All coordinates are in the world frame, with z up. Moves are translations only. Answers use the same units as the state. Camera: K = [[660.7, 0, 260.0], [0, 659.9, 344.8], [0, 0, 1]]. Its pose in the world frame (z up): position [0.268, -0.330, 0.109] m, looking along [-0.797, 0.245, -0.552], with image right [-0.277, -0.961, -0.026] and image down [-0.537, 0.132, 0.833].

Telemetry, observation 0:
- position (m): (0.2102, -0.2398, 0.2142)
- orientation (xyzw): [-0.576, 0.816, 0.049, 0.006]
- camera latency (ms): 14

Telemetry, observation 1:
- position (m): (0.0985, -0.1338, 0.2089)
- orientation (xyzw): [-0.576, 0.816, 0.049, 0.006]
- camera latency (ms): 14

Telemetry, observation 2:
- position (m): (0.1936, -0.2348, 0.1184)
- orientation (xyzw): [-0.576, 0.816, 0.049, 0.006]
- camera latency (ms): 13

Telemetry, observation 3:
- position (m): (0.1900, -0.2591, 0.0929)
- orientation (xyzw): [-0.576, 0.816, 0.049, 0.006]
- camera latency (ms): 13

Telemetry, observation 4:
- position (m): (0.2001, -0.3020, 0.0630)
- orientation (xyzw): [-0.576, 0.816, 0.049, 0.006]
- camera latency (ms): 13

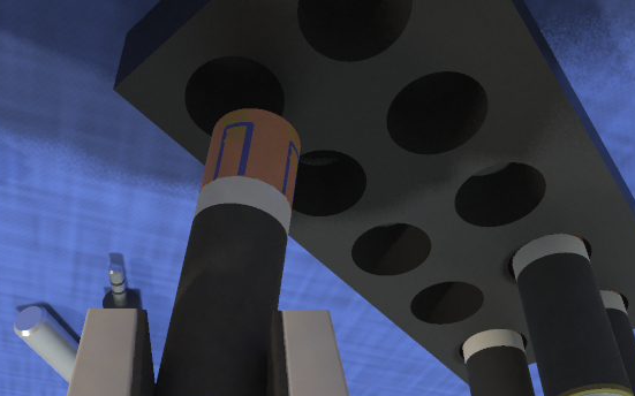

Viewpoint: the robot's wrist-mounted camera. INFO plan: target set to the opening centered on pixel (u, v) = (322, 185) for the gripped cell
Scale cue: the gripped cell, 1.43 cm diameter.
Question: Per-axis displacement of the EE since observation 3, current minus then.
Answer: (0.0101, -0.0429, -0.0299)
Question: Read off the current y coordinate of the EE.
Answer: -0.3020 m
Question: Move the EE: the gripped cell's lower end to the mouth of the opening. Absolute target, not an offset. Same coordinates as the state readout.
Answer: (0.1822, -0.3092, 0.0563)
